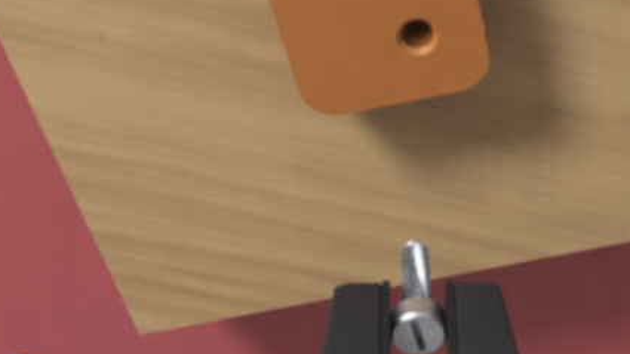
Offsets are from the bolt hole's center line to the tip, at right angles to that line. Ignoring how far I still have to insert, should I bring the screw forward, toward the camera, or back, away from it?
I should bring it forward.
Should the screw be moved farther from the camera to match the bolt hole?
No
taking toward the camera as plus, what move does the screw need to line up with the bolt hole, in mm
+18.3 mm
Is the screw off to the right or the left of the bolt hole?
It's off to the left.
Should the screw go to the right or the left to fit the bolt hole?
It should go to the right.
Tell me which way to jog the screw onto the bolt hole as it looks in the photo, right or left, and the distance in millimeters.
Right, 1.9 millimeters
